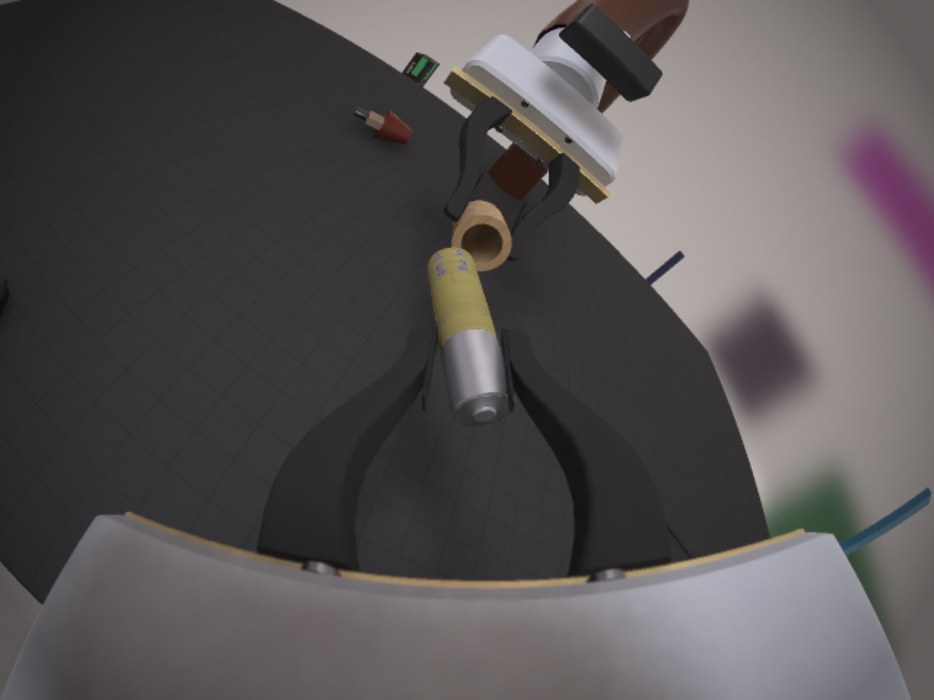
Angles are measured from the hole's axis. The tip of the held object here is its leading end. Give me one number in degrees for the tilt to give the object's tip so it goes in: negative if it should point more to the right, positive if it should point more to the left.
-7°
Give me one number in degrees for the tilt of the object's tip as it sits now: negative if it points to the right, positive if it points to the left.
+7°
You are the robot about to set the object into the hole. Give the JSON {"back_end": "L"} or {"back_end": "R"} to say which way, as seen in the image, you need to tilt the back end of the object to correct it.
{"back_end": "L"}
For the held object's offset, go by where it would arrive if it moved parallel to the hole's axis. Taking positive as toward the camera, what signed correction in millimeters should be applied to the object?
-1 mm
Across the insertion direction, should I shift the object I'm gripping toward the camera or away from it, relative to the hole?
I should shift it away from the camera.
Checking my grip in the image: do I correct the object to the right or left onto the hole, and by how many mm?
Right, 14 mm
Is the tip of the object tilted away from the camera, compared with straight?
No
